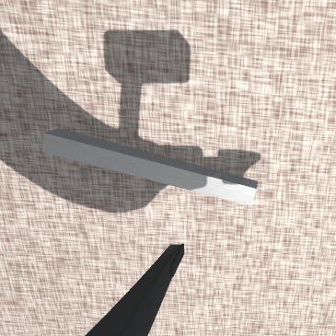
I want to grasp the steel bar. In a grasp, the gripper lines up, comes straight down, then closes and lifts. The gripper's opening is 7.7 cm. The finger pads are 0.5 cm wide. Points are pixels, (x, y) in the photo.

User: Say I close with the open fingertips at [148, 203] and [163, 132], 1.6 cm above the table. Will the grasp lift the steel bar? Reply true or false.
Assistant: true
